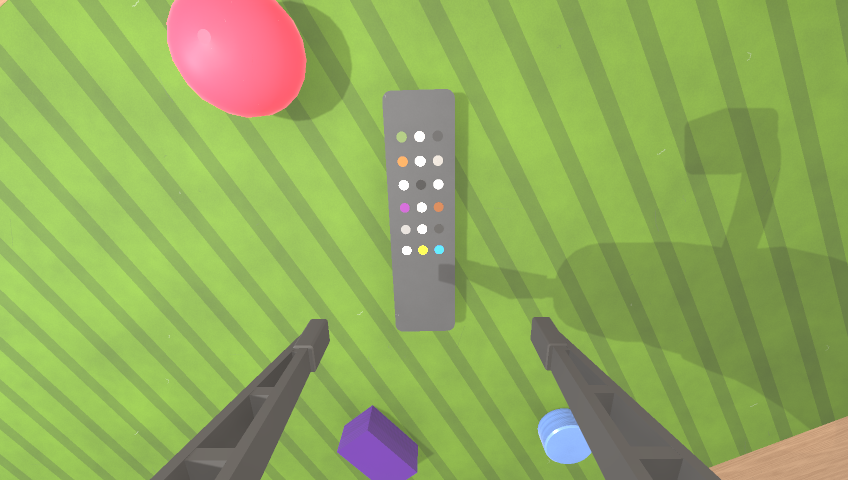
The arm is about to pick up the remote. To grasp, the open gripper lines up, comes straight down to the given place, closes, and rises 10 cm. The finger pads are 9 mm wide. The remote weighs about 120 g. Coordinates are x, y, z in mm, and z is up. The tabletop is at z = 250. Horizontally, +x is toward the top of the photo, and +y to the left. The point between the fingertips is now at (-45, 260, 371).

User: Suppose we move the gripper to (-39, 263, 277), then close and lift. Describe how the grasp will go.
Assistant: The fingers miss it, and close on air.

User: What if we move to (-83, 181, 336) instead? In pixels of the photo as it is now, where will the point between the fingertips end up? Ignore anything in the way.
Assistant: (566, 353)

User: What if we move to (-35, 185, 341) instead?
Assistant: (573, 280)

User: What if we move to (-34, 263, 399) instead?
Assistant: (423, 343)

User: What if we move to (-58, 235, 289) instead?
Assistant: (466, 279)
